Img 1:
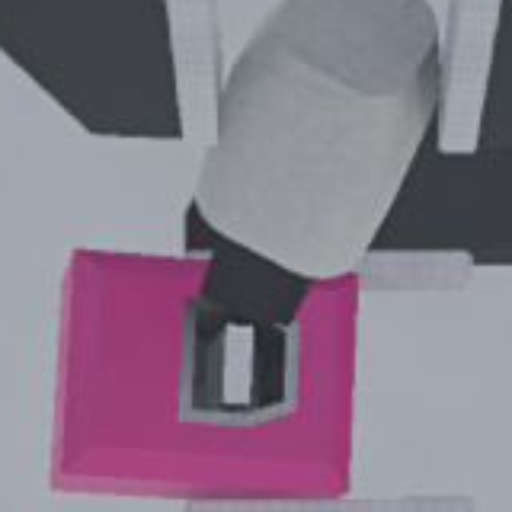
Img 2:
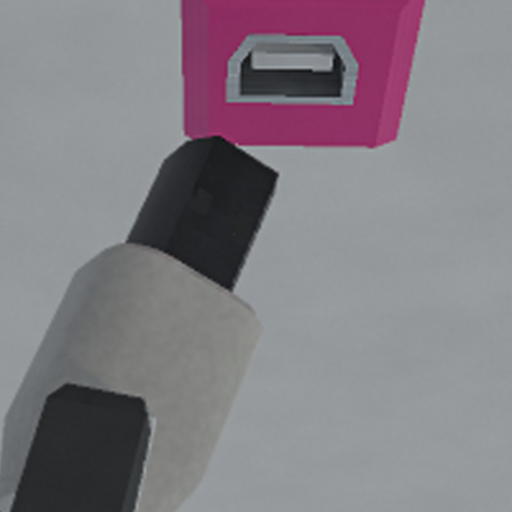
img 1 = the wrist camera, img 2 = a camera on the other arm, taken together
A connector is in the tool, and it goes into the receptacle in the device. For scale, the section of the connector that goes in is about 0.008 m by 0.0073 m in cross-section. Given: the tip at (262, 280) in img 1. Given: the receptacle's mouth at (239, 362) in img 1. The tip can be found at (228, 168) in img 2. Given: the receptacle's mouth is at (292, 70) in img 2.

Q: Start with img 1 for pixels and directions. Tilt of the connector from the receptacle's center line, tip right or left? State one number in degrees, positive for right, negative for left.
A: -2
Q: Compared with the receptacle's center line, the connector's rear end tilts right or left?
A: right
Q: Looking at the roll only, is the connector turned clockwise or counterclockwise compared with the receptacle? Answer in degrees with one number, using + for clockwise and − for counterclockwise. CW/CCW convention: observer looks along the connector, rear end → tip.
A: +27
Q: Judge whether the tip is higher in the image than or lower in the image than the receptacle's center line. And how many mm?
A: 5.0 mm higher
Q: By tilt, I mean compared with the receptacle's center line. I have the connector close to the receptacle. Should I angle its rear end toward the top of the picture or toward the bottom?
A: Bottom
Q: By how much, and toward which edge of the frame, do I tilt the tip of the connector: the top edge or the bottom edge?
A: 20° toward the top edge
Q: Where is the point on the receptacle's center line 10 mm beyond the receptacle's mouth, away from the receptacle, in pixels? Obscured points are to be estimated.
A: (260, 341)
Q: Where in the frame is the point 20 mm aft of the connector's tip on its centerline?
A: (320, 126)
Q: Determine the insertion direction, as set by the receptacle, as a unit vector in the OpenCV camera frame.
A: [-0.20, 0.09, 0.98]
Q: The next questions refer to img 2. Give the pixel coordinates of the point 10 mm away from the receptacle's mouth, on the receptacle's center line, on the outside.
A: (293, 180)
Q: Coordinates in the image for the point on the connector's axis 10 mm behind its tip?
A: (180, 275)
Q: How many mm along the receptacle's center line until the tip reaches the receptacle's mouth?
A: 9.1 mm
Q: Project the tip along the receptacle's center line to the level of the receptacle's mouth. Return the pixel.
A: (229, 68)
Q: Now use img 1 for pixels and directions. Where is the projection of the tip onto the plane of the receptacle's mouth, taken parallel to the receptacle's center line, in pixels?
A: (243, 302)
